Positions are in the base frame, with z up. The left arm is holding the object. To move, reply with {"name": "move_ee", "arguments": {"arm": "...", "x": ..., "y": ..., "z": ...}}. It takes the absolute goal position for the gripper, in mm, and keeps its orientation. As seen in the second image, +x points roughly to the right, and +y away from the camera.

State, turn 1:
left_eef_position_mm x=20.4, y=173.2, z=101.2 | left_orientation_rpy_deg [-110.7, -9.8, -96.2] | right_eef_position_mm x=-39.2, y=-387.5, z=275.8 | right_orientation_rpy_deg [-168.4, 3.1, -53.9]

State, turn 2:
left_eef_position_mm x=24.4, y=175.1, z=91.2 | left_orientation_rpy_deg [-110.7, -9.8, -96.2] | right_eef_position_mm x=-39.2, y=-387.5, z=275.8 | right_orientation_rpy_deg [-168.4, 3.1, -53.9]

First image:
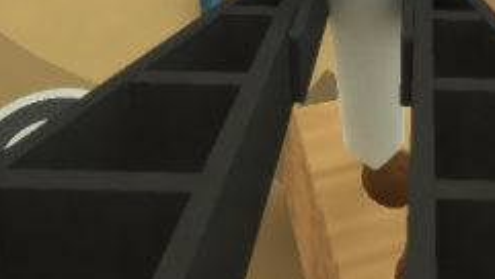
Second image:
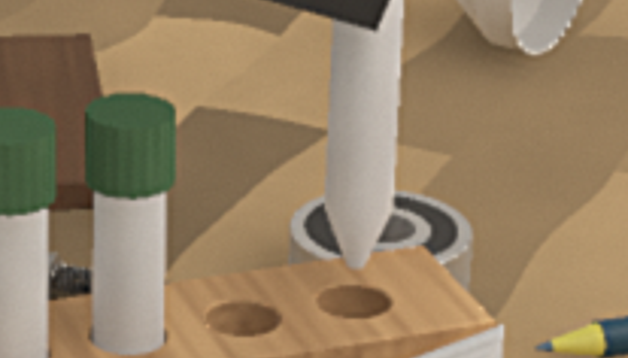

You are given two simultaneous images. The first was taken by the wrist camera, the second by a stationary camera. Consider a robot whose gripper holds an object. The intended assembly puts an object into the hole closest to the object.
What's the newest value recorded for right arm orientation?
[-168.4, 3.1, -53.9]
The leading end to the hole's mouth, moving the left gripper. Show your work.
Now at x=24.4, y=175.1, z=91.2
Move by x=-0.8, y=-4.4, z=-4.7
x: 24.4 - 0.8 = 23.6
y: 175.1 - 4.4 = 170.7
z: 91.2 - 4.7 = 86.5
Answer: {"name": "move_ee", "arguments": {"arm": "left", "x": 23.6, "y": 170.7, "z": 86.5}}
